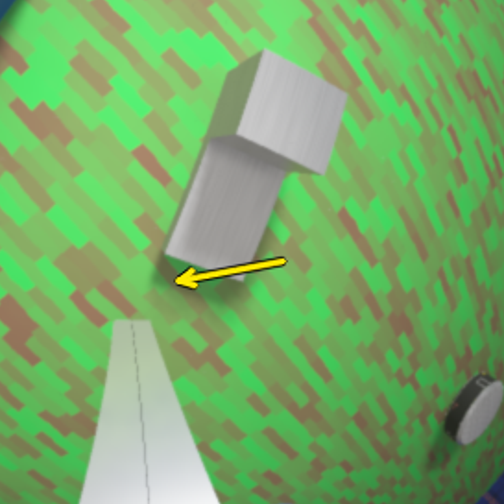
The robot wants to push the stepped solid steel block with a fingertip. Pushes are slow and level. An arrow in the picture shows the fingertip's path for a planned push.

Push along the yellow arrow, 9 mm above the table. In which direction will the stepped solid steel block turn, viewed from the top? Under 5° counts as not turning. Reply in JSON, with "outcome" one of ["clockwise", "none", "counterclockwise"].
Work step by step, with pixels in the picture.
The push goes from [283, 261] to [179, 280].
In the picture, it goes mostly left.
The center of mass is at [258, 145]. Projected to the push's height, it's at [249, 145].
The push's line passes below the center of mass.
Pushing left, below the center of mass, turns it clockwise.
Answer: {"outcome": "clockwise"}
